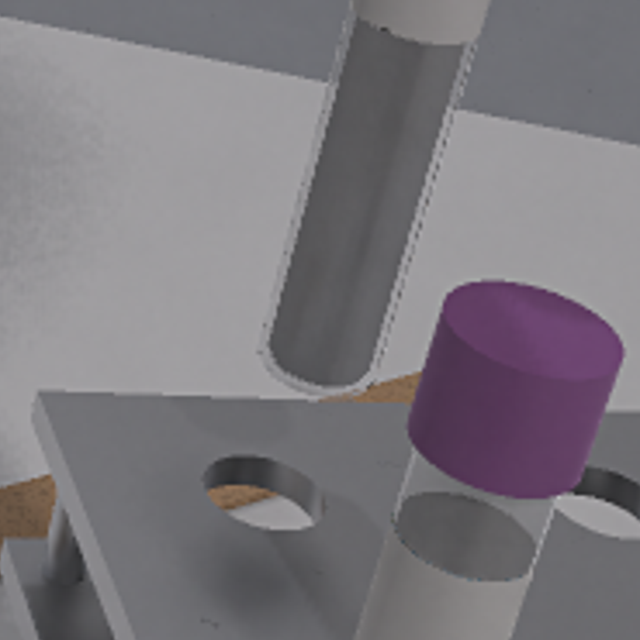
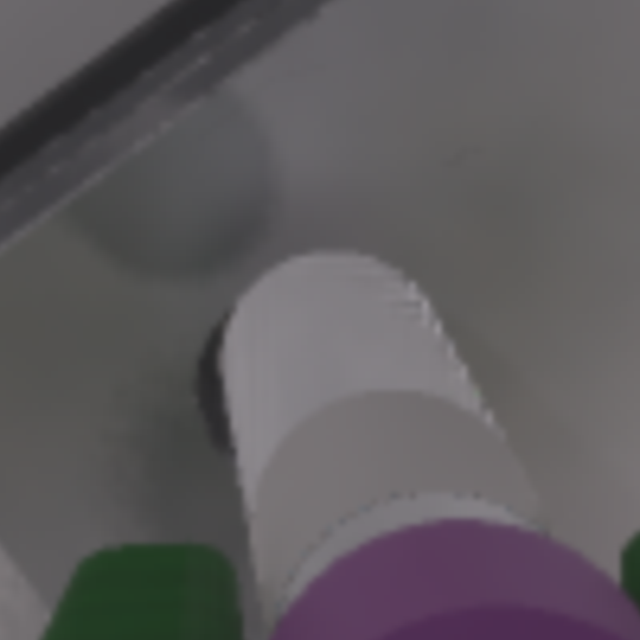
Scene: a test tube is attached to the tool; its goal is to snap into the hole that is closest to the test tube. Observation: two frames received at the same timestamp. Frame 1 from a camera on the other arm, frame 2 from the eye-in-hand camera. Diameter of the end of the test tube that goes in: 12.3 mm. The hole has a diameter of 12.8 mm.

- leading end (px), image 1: [315, 367]
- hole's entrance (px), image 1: [264, 492]
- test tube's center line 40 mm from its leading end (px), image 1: [414, 17]
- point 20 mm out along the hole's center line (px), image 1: [309, 330]
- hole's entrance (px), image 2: [303, 387]
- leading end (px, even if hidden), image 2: [332, 358]
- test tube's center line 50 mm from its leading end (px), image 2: [411, 584]
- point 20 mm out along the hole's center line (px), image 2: [324, 459]
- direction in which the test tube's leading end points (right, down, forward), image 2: [0.05, -0.11, 0.99]
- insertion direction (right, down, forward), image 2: [0.05, -0.11, 0.99]
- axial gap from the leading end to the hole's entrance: 14 mm
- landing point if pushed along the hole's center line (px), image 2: [317, 316]
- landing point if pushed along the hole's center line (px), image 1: [284, 475]
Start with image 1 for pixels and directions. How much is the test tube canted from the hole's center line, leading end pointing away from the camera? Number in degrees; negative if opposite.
0
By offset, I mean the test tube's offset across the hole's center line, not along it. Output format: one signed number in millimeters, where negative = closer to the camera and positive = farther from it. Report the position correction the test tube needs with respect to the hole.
-4
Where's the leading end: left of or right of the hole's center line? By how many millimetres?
right, 2 mm
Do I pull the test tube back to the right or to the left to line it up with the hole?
left
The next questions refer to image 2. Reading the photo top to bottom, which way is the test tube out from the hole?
Toward the top
